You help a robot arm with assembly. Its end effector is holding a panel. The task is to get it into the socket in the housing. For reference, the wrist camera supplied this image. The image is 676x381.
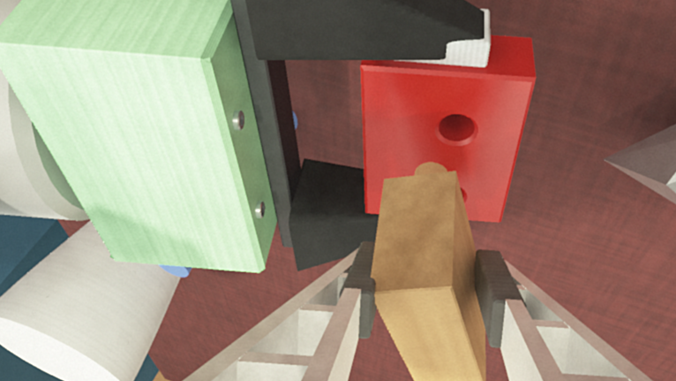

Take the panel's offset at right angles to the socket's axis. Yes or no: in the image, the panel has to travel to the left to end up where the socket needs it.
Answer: No

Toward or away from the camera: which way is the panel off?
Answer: Away from the camera

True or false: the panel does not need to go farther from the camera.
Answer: True

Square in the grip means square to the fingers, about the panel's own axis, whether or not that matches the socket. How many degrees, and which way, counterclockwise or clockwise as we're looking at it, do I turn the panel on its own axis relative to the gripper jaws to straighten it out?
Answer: 16 degrees clockwise

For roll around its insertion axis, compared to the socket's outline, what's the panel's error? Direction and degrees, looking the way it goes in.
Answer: Counterclockwise 16°
